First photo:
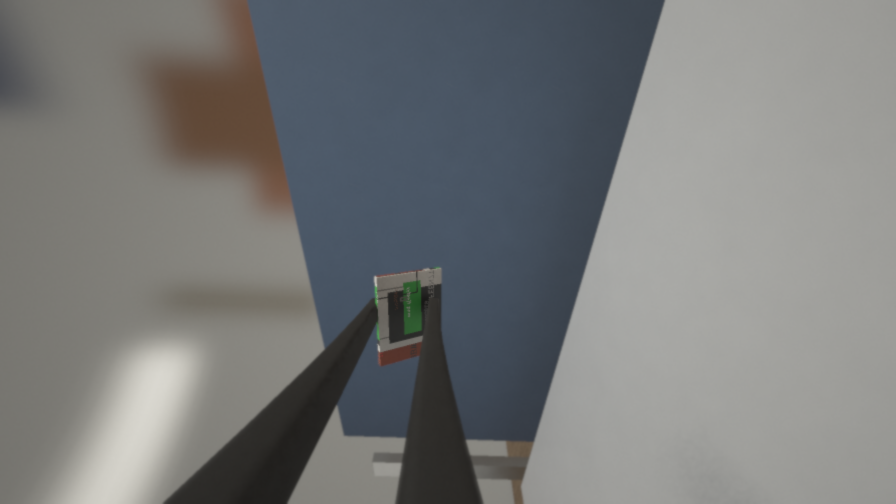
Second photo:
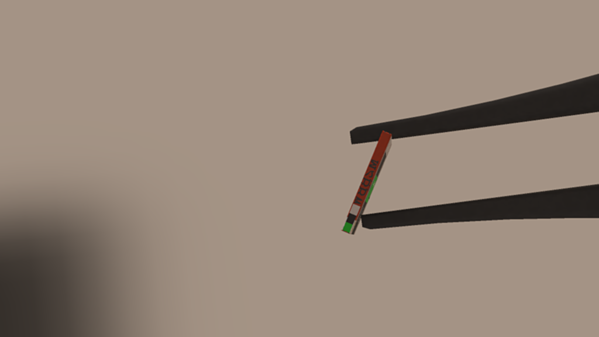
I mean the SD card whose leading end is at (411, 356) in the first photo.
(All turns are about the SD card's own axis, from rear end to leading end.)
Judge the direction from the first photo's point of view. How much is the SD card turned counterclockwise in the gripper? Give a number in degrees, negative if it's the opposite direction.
+30
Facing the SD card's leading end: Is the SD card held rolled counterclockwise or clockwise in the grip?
clockwise
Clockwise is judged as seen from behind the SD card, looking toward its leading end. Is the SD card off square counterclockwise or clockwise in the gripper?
counterclockwise
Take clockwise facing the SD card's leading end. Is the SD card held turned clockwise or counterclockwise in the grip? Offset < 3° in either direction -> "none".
clockwise
